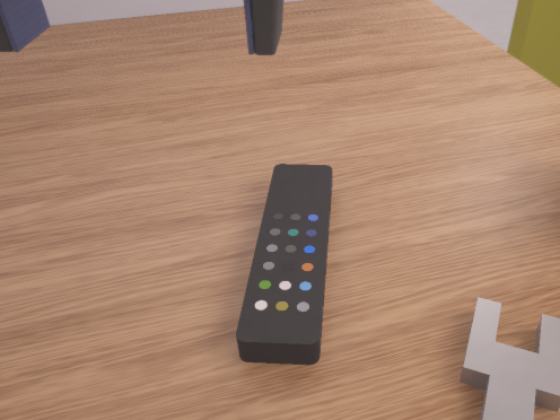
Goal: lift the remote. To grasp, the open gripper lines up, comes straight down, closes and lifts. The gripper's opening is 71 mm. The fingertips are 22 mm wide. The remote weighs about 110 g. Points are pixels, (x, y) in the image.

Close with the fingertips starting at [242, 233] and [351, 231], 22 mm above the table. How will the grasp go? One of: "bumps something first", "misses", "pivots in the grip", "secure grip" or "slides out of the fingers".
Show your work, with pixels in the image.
Way in: clear.
Between the pads: nothing. They close 3 mm short of it.
Answer: misses
